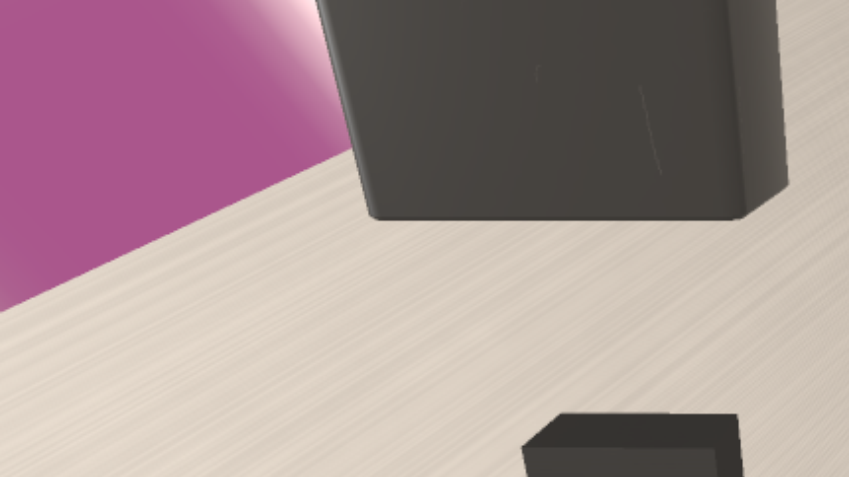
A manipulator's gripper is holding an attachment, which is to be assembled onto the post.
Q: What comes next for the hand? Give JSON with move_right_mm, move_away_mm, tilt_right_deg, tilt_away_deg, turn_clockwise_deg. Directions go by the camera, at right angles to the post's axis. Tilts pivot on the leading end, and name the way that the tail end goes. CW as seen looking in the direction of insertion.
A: {"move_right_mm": 0.0, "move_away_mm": 0.0, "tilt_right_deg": 0, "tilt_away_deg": 0, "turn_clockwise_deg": 0}
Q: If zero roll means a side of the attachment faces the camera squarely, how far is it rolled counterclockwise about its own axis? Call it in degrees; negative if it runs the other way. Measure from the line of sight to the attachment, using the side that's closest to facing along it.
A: -20.4
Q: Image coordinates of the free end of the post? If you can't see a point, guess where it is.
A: (633, 429)
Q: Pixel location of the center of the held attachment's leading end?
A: (599, 202)
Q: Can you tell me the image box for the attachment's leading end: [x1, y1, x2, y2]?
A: [361, 186, 791, 221]
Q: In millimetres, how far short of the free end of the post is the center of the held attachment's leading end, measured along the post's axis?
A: 17.8 mm
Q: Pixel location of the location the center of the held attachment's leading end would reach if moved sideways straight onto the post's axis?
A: (599, 202)
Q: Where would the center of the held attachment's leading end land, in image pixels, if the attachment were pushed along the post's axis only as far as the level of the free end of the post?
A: (633, 429)
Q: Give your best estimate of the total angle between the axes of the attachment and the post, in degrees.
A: 0.0
